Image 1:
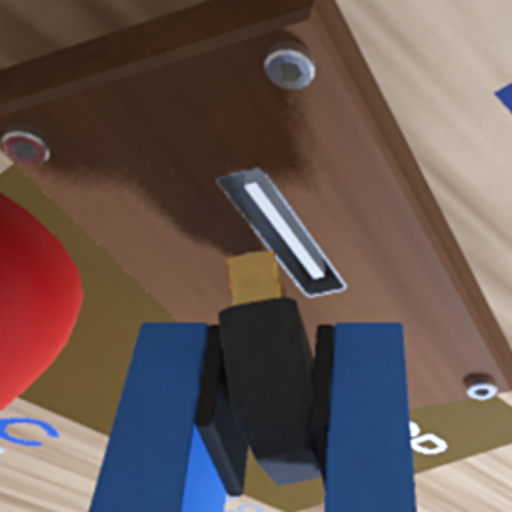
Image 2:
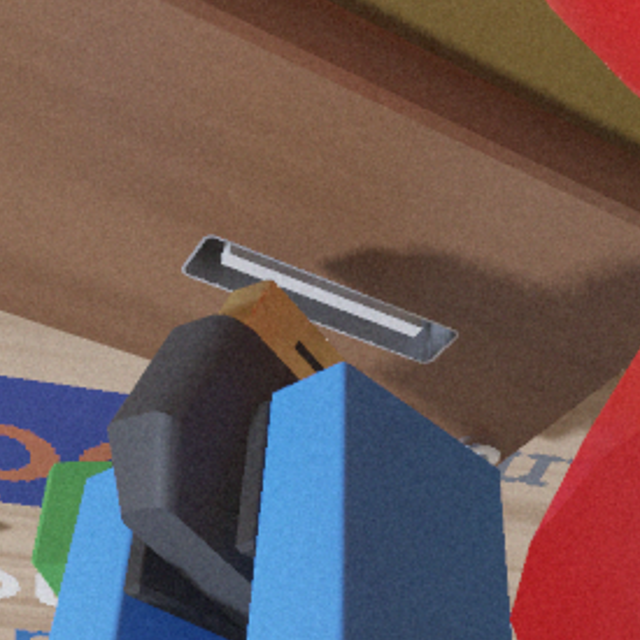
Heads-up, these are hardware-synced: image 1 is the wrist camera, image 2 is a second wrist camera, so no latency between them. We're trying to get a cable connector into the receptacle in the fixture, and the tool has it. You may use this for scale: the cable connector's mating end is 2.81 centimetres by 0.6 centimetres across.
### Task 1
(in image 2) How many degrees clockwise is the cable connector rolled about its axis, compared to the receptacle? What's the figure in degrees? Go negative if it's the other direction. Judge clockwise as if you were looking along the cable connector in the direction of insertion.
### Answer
19.7
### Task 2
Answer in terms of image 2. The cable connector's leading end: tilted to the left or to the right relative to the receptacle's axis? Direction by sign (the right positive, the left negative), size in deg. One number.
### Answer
19.6
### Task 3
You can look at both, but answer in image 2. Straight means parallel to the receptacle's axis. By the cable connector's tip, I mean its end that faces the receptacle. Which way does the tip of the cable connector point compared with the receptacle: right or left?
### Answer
Right
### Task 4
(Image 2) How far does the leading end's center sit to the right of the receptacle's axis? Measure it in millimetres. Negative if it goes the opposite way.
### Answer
2.3
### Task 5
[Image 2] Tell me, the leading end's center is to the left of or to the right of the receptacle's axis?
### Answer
right
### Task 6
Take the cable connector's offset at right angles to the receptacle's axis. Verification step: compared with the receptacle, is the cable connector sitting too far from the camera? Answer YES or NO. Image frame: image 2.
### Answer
NO
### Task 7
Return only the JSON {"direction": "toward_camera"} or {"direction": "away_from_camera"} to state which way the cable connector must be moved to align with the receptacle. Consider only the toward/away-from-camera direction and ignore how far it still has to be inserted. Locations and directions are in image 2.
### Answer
{"direction": "away_from_camera"}
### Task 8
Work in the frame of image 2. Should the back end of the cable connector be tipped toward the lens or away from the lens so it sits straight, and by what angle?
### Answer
Away from the lens, 3.4°
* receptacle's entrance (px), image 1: (286, 238)
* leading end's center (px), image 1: (264, 290)
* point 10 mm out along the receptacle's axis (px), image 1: (280, 293)
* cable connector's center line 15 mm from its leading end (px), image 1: (280, 393)
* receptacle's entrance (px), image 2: (325, 303)
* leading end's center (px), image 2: (342, 384)
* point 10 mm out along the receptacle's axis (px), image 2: (319, 382)
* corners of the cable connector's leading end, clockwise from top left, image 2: (229, 290), (272, 276), (445, 470), (403, 478)
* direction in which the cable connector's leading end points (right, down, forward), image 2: [0.32, -0.74, 0.59]
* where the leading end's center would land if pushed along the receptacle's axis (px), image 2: (347, 301)
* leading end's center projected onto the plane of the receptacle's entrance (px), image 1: (271, 232)
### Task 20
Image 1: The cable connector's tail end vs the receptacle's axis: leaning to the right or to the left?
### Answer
right
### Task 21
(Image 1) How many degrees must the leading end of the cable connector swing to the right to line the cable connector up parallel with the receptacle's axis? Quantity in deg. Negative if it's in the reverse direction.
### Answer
14.5
